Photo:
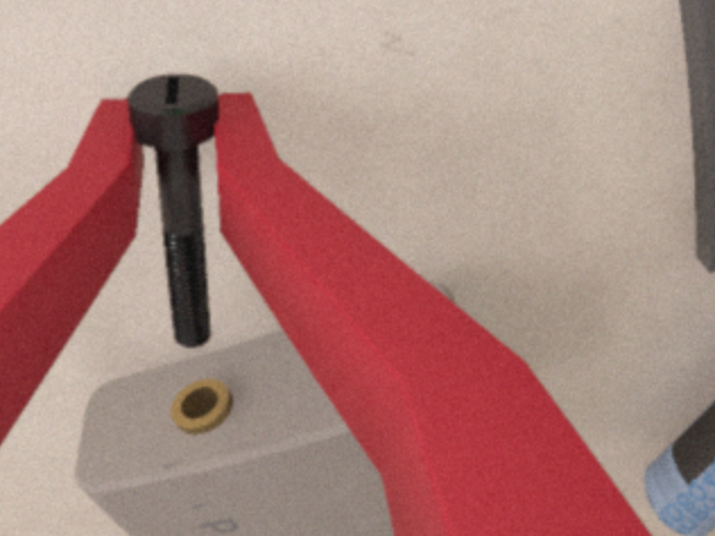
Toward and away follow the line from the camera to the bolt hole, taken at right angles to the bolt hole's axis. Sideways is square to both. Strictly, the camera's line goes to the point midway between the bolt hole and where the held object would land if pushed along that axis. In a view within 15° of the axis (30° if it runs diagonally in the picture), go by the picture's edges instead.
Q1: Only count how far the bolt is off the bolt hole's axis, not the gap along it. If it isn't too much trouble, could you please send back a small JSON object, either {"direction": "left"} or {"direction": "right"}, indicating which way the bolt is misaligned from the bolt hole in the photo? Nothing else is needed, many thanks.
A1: {"direction": "right"}
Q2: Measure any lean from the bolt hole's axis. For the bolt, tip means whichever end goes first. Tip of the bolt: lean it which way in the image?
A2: Right
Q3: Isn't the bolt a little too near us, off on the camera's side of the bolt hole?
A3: No
